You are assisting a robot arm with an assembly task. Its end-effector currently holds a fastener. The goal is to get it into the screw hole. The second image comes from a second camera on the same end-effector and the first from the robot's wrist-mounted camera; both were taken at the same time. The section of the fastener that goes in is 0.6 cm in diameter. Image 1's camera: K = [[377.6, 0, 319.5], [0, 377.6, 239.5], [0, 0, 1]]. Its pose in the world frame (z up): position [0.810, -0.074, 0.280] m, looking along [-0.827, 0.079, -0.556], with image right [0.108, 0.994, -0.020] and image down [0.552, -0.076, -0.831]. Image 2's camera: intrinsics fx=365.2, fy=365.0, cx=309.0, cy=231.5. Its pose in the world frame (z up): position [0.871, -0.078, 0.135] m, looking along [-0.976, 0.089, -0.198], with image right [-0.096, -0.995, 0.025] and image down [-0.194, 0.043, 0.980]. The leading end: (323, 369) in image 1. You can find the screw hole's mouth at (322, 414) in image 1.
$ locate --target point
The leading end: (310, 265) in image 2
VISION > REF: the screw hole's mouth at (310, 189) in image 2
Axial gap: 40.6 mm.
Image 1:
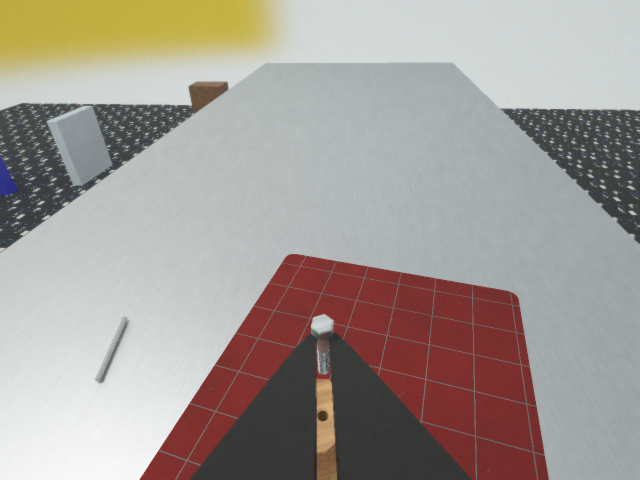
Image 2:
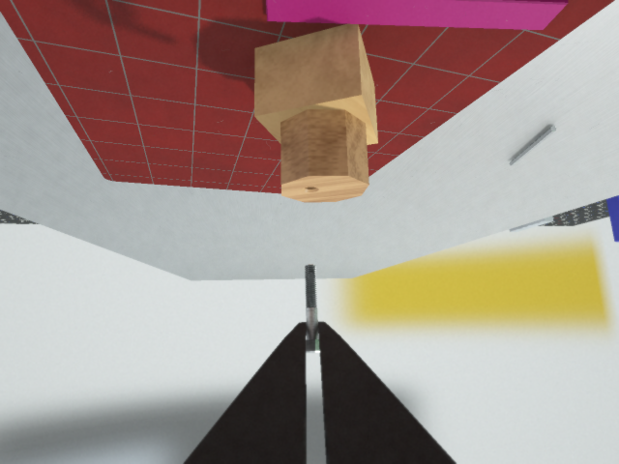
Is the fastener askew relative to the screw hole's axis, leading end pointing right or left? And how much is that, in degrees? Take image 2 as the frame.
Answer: 0°
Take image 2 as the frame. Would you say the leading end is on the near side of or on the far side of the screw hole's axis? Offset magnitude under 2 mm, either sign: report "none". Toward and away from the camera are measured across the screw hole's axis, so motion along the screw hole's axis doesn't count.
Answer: none
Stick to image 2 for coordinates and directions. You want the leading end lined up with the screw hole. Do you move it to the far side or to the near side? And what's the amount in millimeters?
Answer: 0 mm
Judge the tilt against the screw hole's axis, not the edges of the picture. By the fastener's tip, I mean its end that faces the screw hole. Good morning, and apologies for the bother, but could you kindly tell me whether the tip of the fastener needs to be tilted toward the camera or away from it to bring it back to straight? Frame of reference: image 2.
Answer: Toward
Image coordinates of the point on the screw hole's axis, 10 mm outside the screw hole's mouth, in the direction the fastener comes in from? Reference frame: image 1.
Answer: (322, 404)
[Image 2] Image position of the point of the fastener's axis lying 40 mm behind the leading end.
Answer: (312, 347)
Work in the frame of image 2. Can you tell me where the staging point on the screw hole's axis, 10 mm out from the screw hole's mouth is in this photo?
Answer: (310, 207)
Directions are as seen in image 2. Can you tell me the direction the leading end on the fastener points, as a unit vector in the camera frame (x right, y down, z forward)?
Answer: [-0.03, -0.93, 0.36]
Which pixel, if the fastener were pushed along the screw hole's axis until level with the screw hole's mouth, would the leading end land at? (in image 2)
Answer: (308, 189)
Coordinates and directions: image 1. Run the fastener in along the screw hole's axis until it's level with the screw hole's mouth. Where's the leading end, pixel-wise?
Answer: (324, 414)
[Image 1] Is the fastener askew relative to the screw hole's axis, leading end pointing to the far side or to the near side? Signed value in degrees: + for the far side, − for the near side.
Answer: +10
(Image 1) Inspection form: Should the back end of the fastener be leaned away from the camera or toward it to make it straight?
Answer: The back end should be leaned 10° away from the camera.
